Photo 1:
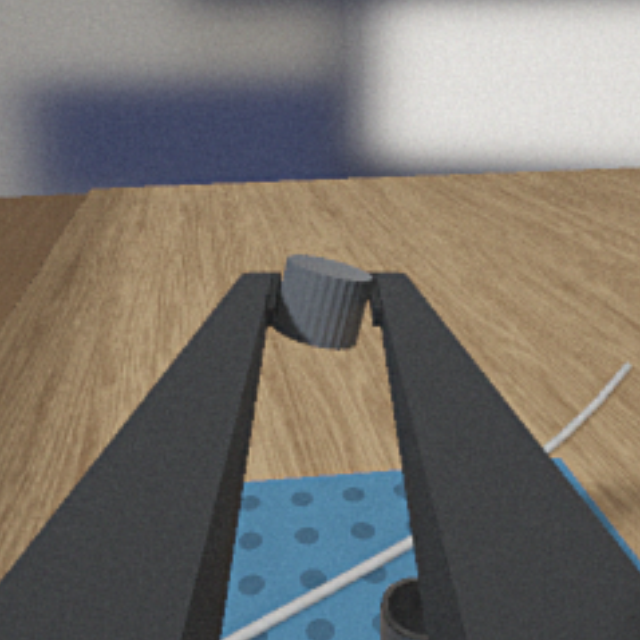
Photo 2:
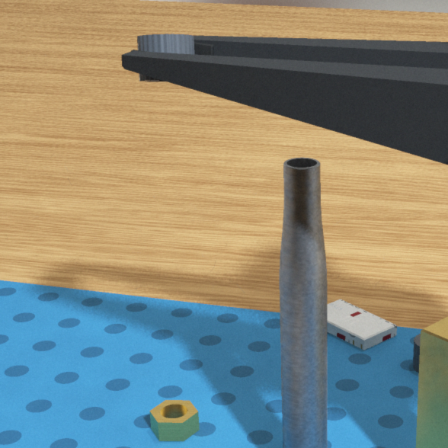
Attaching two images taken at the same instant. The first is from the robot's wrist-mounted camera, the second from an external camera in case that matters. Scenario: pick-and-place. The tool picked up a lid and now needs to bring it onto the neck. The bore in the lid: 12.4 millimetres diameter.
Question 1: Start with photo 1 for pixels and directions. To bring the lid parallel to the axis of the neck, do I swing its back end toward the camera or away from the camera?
toward

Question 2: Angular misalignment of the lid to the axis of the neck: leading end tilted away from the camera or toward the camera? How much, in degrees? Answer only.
toward, 8 degrees

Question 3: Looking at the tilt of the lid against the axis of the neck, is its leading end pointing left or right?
left

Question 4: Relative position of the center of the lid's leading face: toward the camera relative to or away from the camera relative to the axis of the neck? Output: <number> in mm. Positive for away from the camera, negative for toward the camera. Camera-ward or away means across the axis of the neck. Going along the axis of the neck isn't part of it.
35

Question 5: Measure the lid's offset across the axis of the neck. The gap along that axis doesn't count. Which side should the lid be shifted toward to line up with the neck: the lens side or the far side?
the lens side
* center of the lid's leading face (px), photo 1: [314, 333]
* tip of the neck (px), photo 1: [420, 606]
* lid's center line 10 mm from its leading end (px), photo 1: [326, 281]
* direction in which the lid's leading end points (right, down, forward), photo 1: [-0.24, 0.97, 0.06]
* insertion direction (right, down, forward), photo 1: [0.00, 0.98, 0.19]
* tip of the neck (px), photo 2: [301, 162]
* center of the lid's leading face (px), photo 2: [167, 80]
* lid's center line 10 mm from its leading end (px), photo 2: [166, 46]
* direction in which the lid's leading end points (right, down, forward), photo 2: [0.02, 0.99, 0.15]
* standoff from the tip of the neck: 26 mm
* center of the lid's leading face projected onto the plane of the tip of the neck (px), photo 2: [173, 163]
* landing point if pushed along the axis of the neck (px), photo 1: [314, 456]
